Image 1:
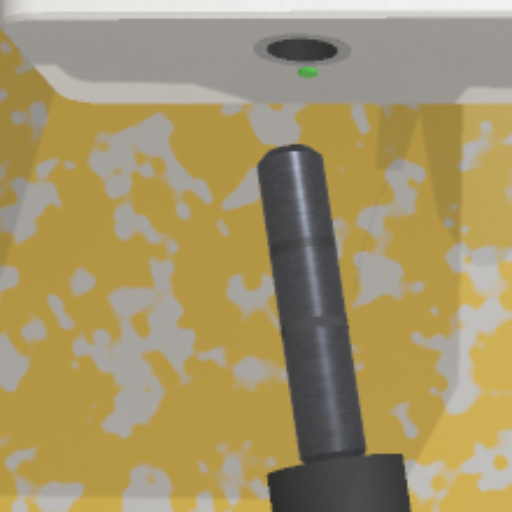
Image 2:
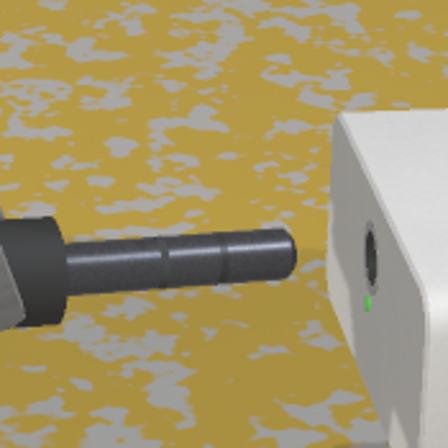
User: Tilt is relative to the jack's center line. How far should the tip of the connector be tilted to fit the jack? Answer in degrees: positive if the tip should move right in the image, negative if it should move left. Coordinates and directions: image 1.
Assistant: +9°

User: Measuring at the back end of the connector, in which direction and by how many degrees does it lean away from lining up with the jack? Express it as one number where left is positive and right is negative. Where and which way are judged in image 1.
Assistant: -9°

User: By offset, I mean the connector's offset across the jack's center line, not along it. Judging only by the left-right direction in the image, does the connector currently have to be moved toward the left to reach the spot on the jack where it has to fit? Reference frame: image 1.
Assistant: No

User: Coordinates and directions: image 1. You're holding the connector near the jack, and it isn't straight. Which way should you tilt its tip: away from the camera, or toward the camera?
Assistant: toward
